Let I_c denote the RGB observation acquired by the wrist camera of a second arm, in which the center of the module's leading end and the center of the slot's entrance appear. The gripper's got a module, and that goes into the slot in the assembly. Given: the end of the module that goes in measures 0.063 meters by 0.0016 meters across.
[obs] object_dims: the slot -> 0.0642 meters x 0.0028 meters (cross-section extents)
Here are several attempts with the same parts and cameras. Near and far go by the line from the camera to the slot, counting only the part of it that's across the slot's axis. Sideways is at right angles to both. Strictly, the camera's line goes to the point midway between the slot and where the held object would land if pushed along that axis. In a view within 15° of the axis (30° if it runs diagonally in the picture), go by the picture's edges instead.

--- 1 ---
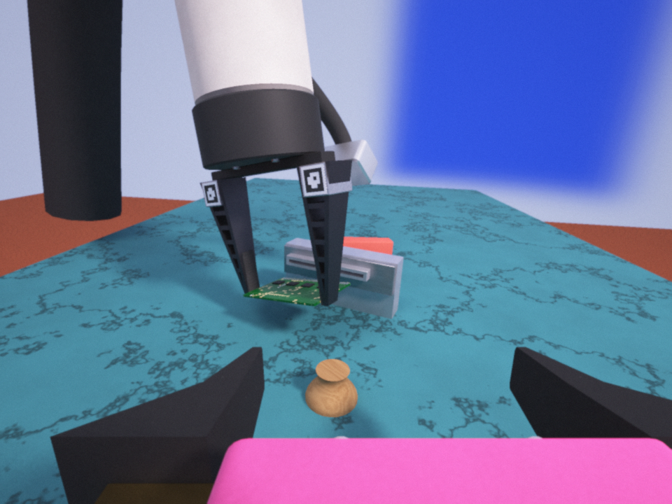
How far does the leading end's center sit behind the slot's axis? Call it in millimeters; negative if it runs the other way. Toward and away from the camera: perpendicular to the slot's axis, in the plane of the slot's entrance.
2.3
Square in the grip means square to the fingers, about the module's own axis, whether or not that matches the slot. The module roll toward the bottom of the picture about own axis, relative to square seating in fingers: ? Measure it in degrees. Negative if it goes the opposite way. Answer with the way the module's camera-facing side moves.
0
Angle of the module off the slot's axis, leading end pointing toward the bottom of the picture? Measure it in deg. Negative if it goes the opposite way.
7
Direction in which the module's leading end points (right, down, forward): [0.56, -0.24, 0.79]

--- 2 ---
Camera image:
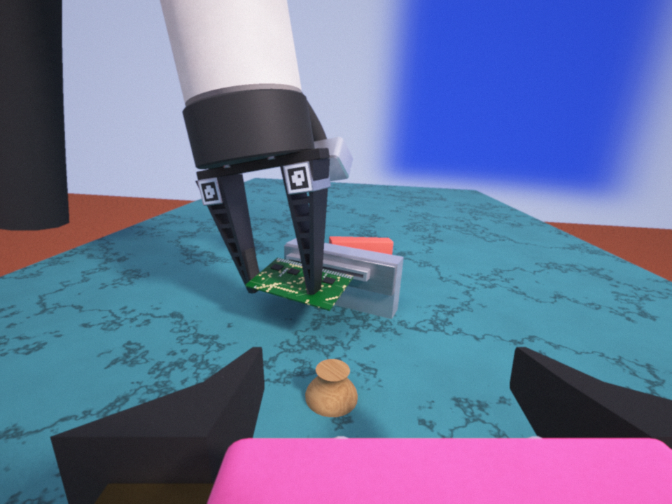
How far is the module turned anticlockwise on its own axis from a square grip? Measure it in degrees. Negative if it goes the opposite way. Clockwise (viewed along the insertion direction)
-15
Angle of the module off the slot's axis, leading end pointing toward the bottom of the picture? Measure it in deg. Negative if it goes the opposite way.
-8
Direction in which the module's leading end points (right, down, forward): [0.40, -0.45, 0.80]

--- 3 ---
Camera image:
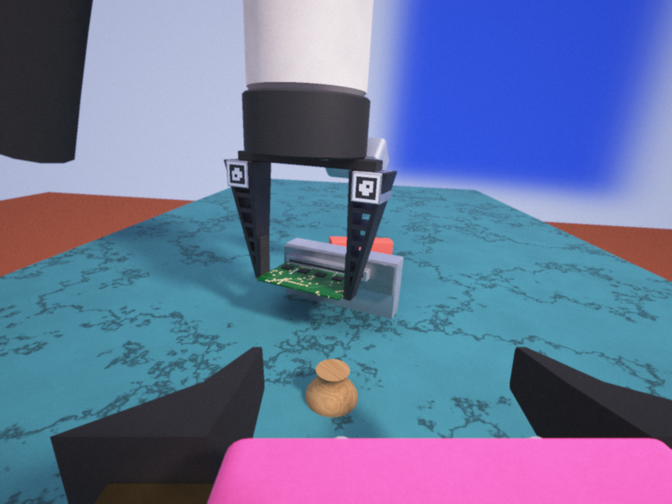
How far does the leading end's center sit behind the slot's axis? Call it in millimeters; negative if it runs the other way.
0.0
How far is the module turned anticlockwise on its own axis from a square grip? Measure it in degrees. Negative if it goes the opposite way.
0
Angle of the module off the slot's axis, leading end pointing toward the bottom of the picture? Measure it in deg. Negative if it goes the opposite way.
0
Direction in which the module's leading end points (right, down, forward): [0.41, -0.28, 0.87]

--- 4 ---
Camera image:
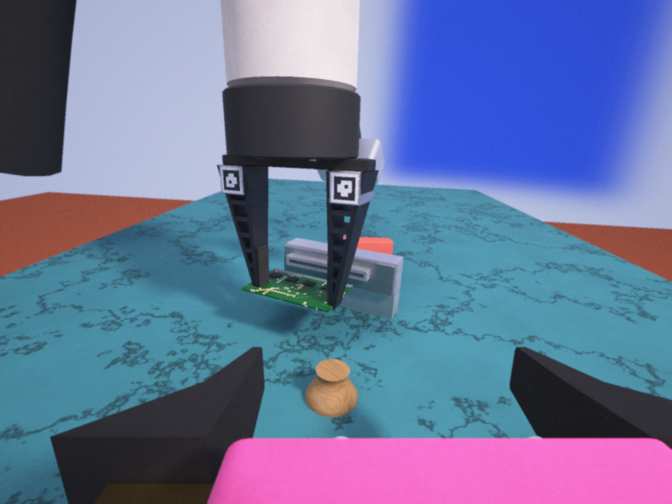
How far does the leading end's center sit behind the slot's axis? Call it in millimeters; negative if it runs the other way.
0.4
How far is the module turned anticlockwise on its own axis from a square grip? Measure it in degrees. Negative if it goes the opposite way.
-2
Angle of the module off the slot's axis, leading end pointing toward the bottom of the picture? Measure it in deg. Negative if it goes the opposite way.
0
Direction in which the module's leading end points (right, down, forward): [0.41, -0.28, 0.87]

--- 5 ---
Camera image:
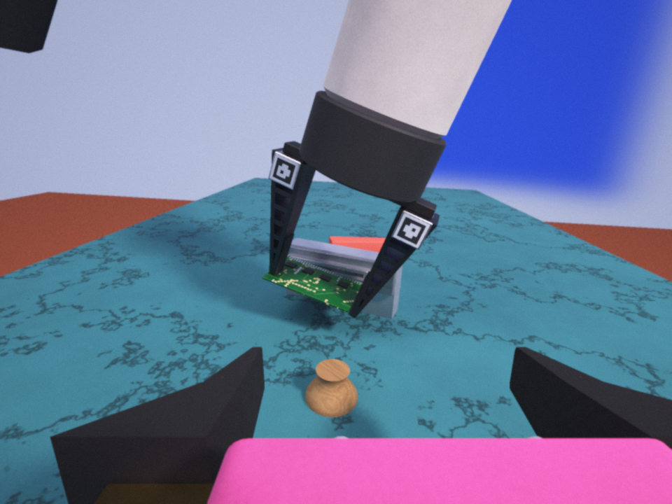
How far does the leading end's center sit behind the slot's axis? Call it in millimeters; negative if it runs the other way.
-2.1
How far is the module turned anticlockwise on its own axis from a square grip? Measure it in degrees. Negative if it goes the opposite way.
7
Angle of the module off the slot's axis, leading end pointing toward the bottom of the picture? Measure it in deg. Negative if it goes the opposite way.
-6
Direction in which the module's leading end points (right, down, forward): [0.33, -0.35, 0.88]

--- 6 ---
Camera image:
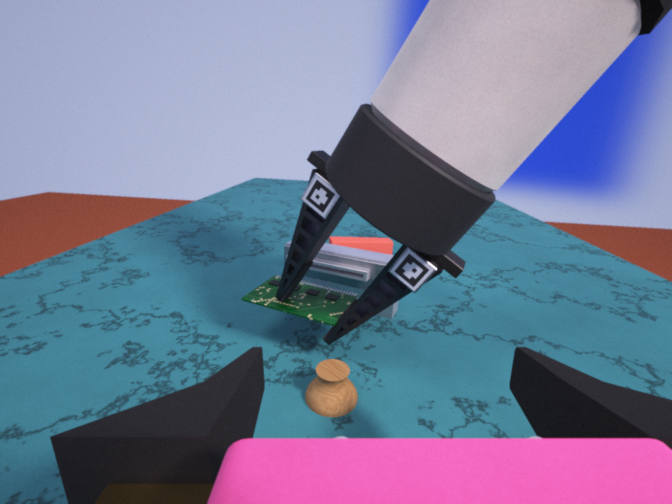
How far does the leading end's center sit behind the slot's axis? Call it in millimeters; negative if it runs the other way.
-4.2
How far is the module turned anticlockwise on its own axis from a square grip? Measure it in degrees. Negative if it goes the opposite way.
30
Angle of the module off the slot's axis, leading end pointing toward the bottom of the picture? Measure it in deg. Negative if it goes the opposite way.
-2
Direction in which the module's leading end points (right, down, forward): [0.38, -0.31, 0.87]

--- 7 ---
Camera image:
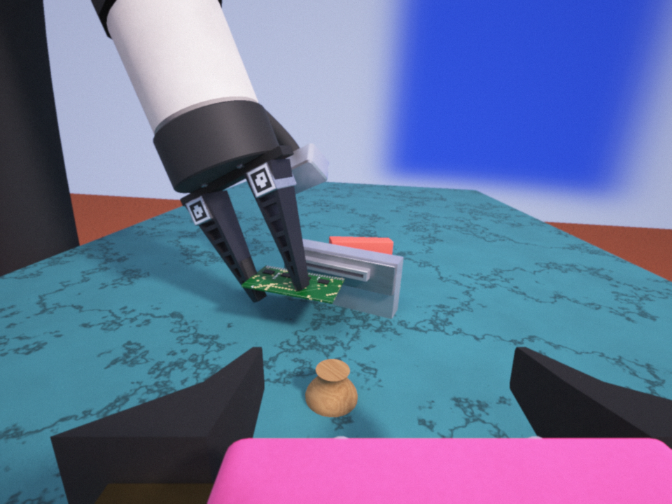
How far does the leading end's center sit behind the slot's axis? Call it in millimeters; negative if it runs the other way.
10.5
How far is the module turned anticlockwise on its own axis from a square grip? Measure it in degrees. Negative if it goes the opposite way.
-29
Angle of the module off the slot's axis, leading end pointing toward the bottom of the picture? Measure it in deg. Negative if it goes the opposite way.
-7
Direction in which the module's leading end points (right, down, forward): [0.22, -0.29, 0.93]

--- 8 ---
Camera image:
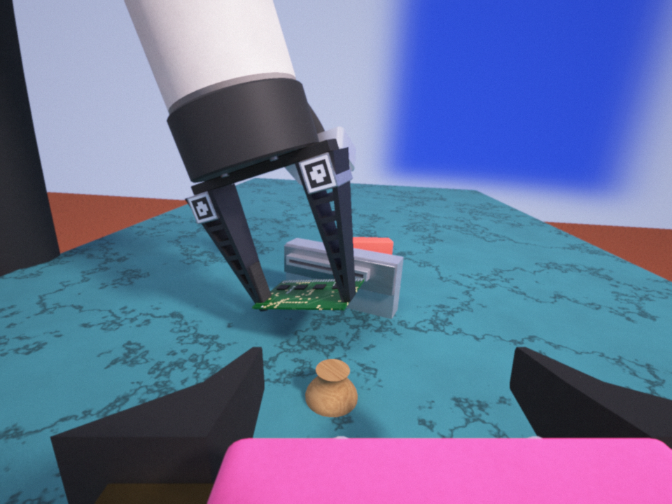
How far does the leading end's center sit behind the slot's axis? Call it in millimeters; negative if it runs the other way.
-8.2
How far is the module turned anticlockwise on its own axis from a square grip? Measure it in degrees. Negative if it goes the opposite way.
-6
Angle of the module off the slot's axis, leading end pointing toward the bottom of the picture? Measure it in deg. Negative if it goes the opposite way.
-5
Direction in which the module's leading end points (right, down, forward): [0.36, -0.34, 0.87]
